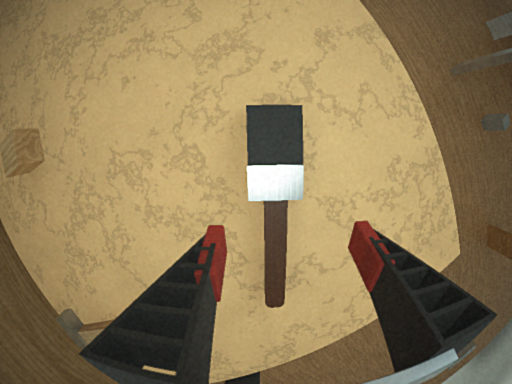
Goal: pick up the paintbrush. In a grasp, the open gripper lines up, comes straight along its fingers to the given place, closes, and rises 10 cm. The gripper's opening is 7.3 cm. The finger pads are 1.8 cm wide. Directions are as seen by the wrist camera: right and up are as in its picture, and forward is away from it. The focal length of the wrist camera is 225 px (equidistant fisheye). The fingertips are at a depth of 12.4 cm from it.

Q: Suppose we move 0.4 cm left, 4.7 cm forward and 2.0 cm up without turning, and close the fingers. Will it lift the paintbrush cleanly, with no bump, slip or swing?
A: Yes

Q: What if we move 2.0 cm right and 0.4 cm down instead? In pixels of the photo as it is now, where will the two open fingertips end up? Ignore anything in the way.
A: [260, 246] and [377, 239]
